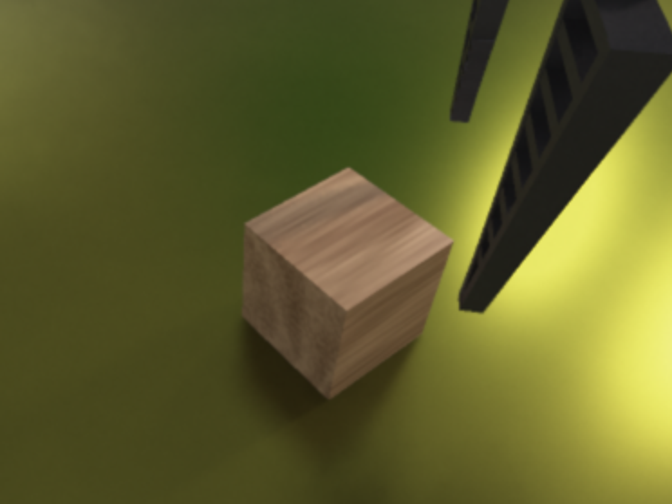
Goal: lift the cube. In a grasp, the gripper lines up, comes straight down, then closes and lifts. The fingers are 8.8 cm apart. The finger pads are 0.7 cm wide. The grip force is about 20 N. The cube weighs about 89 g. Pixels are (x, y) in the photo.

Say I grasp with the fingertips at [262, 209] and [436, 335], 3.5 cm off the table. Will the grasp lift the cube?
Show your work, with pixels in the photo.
Way in: clear.
The fingers overlap it by 1.8 cm from their tips.
Width at the pads: 5.2 cm
Once gripped, the pads press on it head-on.
Weight: about 89 g
Center of mass: [338, 281], 0.1 cm horizontally from the middle of where it's gripped
The pads can hold that.
Answer: Yes.
